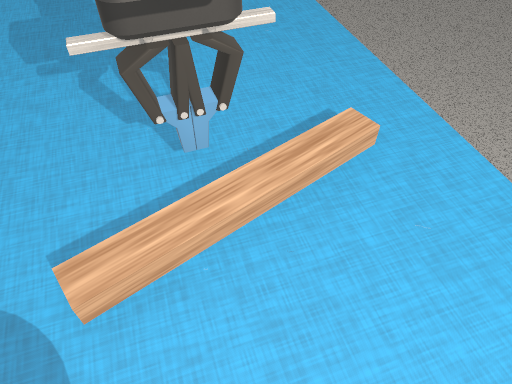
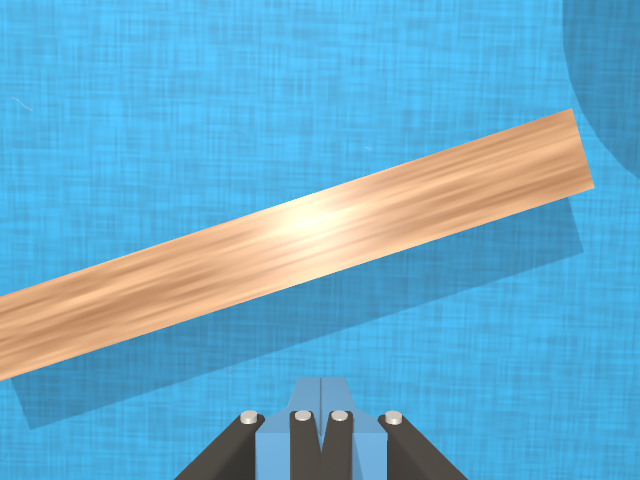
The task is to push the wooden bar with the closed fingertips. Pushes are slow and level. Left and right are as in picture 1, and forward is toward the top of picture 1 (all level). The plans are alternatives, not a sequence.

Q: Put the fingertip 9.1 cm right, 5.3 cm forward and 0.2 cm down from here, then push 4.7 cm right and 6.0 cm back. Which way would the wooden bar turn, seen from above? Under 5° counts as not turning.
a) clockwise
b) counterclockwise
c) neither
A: a

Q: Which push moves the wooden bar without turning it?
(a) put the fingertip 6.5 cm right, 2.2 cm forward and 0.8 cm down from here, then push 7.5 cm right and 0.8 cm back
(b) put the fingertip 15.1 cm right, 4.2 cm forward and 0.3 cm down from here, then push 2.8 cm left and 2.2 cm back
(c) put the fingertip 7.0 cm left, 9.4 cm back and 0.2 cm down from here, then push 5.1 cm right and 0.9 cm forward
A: (b)

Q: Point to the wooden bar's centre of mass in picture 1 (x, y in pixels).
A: [243, 194]

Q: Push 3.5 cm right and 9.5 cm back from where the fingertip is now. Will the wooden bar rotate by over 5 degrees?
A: Yes.

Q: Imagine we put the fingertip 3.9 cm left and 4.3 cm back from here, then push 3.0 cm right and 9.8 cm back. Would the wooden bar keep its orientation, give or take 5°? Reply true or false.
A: false

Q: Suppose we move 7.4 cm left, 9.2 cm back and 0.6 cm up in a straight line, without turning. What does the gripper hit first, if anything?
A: Nothing
